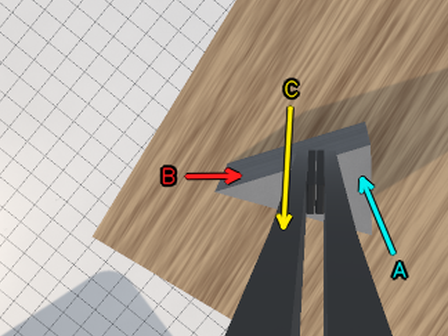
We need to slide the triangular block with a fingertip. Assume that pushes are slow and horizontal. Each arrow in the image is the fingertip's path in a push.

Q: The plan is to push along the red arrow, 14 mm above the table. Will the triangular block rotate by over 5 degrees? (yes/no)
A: no
